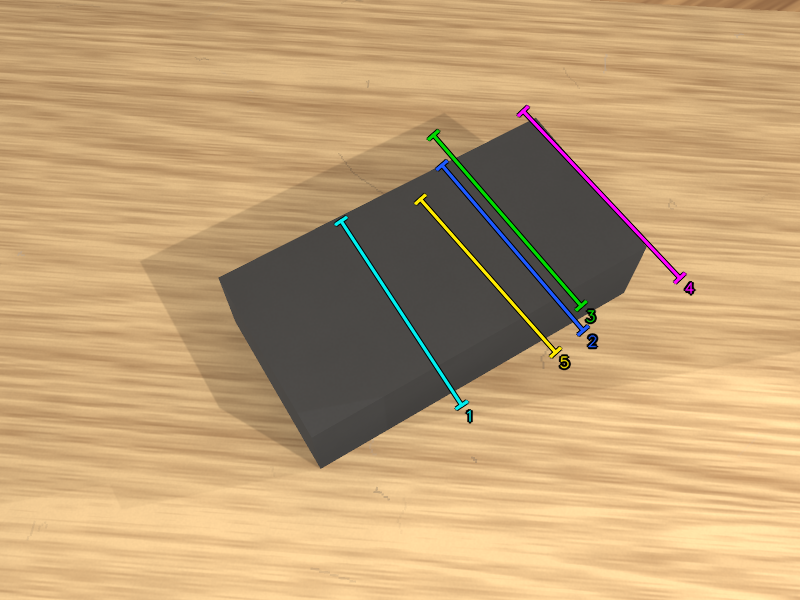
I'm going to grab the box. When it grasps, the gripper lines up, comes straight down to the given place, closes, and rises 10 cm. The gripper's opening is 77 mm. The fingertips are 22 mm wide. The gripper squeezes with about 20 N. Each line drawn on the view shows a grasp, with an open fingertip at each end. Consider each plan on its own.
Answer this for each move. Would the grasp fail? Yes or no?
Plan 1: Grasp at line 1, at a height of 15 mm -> No
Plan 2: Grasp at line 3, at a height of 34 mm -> Yes
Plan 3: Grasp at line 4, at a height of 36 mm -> Yes
